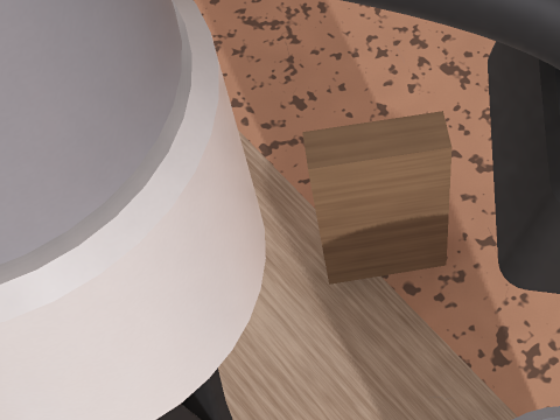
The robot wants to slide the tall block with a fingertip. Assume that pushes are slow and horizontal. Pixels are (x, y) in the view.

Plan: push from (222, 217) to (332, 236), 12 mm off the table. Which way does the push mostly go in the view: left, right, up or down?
right

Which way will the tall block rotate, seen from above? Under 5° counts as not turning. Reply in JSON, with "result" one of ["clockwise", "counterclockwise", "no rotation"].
{"result": "no rotation"}
